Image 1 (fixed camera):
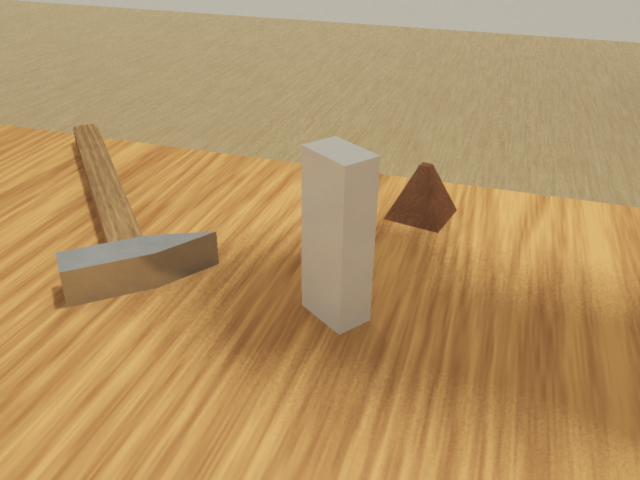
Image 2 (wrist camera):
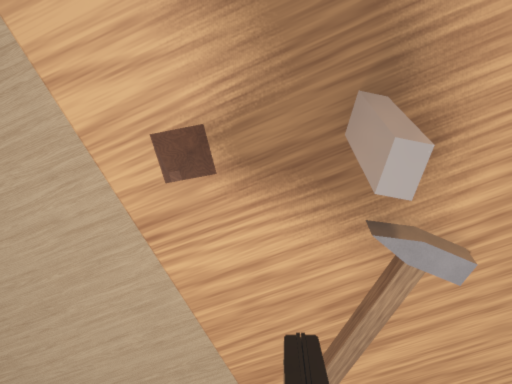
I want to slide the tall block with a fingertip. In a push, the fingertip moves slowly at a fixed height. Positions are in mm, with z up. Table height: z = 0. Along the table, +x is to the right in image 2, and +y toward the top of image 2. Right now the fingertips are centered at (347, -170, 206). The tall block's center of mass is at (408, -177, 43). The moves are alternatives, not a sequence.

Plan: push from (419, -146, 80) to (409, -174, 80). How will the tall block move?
It starts to tip over.

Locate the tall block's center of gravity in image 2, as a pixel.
(382, 139)

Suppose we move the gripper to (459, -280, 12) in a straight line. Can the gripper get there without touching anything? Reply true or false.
false
